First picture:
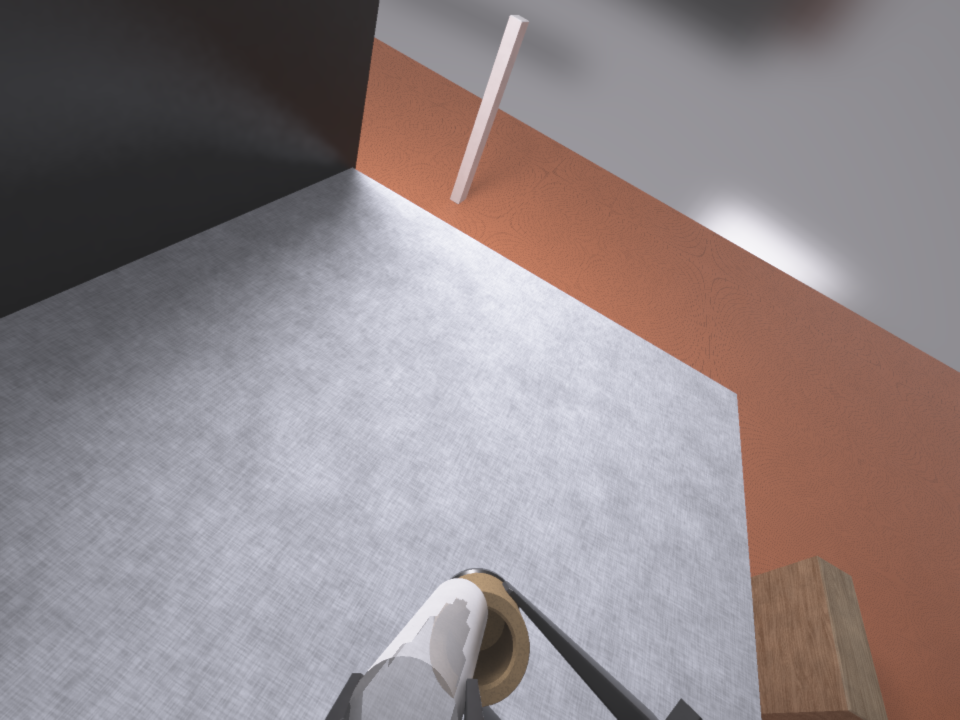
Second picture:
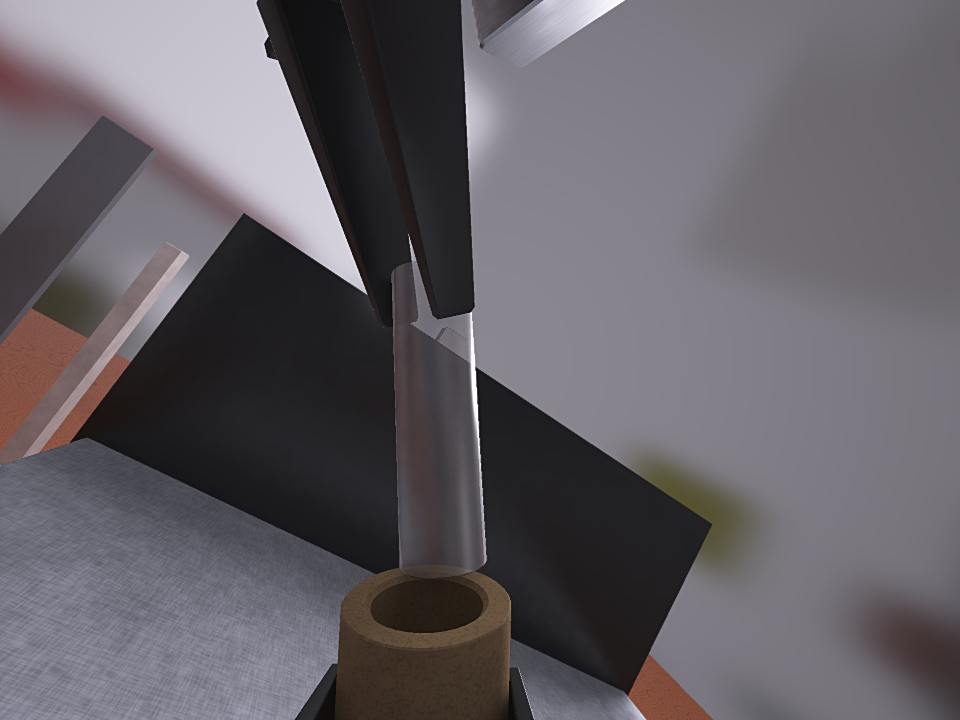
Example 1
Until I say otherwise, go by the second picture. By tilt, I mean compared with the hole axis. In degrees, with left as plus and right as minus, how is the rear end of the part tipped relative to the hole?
+5°
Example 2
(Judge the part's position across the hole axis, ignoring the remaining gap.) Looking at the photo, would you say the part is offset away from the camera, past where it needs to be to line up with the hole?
Yes
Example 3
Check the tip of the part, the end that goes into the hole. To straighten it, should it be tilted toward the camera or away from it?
Away from it
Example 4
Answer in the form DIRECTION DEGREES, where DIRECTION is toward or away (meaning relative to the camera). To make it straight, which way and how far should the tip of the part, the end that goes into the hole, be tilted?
away 5
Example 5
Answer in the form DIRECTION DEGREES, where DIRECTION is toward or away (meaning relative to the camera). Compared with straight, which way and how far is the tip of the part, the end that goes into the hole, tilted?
toward 5
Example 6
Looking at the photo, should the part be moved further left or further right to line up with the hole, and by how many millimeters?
Further left, 4.4 mm
